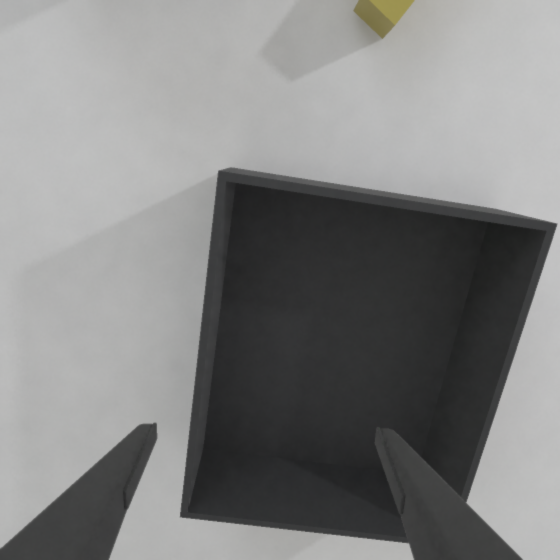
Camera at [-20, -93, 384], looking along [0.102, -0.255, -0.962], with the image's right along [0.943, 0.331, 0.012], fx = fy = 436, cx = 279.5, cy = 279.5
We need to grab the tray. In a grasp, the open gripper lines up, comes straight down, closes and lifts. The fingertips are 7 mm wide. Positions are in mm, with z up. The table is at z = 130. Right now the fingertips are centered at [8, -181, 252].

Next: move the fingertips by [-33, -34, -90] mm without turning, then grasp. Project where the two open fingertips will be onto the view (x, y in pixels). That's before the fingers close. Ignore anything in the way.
[125, 365] and [262, 369]

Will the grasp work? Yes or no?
Yes
